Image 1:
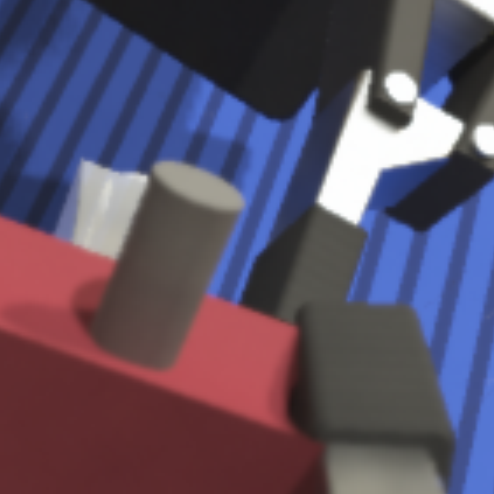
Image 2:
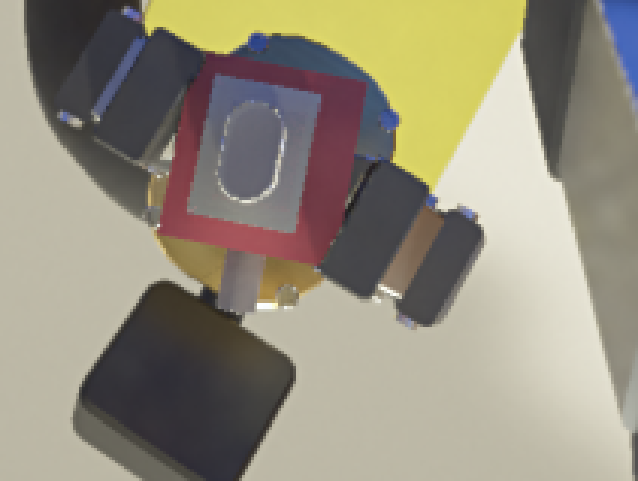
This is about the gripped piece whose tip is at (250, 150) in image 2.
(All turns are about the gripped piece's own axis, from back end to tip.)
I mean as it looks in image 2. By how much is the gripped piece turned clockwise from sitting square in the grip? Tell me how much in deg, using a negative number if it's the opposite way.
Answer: -20
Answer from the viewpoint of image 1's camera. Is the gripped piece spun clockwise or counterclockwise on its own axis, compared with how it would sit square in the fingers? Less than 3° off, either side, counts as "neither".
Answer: clockwise
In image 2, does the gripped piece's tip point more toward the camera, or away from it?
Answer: toward
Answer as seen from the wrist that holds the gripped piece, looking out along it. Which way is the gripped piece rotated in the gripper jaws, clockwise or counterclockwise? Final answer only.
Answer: clockwise
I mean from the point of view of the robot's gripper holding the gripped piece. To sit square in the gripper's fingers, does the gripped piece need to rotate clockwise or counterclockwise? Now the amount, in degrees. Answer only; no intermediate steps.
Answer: 20° counterclockwise
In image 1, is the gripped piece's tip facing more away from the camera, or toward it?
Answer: away
